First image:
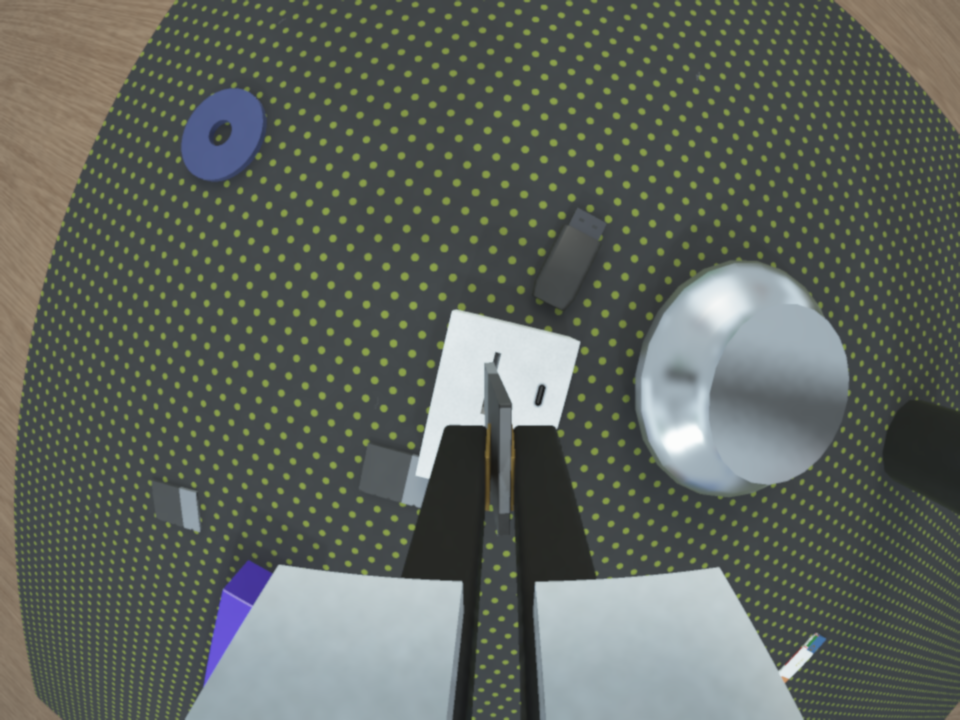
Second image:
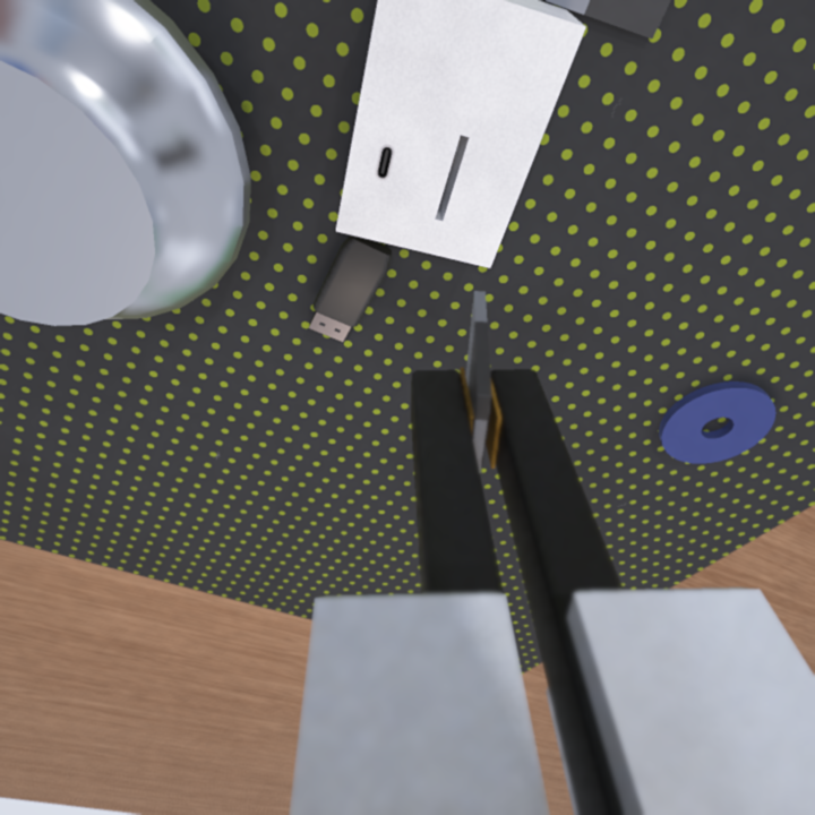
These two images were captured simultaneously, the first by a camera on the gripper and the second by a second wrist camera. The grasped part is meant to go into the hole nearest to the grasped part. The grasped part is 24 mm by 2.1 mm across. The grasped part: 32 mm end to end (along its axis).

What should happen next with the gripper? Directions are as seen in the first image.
Swing the grasped part's rear end 4 degrees left and 4 degrees up in the image, pivoting on its leading end. Twist it 14 degrees clockwise, as seen from its rear end. Shift the grasped part 1.2 mm right and 5.6 mm down in the image. Then guide it straight in.
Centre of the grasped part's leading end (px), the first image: (488, 414)
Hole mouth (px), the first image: (490, 383)
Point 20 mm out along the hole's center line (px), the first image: (491, 394)
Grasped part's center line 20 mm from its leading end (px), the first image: (497, 446)
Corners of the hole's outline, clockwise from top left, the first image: (495, 351), (501, 353), (486, 415), (479, 413)
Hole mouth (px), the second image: (451, 180)
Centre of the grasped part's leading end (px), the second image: (474, 345)
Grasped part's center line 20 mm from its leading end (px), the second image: (475, 407)
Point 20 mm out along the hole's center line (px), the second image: (455, 210)
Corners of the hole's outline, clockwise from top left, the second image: (460, 134), (469, 137), (443, 221), (434, 219)
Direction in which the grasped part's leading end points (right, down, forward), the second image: [0.08, -0.63, 0.78]
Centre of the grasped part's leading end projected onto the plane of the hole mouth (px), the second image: (454, 199)
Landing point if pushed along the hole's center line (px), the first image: (487, 369)
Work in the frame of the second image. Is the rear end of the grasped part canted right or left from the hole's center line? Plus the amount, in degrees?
Left, 3 degrees
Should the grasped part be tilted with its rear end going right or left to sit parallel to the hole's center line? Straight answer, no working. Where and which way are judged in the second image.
Right
